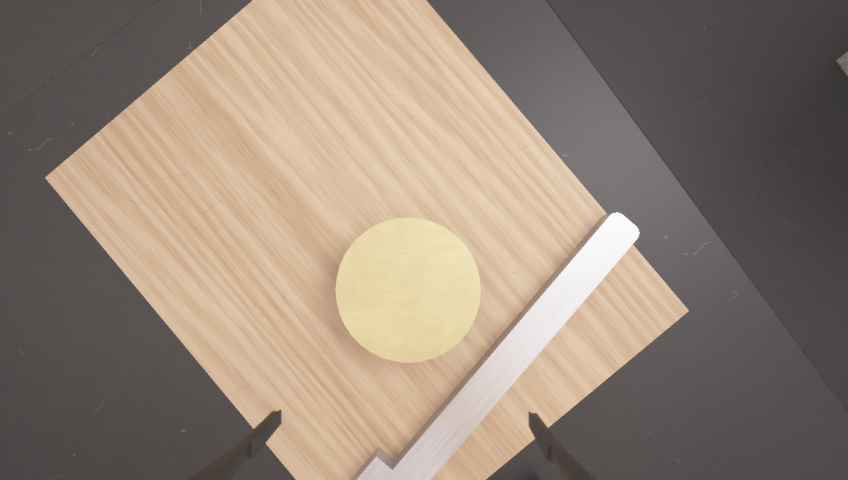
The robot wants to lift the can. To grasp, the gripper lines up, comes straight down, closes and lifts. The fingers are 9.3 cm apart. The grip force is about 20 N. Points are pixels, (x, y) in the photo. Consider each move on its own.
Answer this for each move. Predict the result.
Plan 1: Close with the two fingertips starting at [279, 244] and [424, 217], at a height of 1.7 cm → A finger hits the can on the way in.
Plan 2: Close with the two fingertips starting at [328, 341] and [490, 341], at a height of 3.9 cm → The fingers miss it, and close on air.
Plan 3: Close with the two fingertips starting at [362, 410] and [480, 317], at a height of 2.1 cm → A finger catches its edge, and pushes it aside.
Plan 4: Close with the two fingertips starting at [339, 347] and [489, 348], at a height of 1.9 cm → It slips out as the fingers close.
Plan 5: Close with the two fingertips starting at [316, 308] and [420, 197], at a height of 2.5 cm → It slips out as the fingers close.
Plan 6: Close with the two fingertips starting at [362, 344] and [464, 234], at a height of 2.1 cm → It's held firmly, and lifts cleanly.
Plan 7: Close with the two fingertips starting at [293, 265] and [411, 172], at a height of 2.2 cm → The fingers miss it, and close on air.
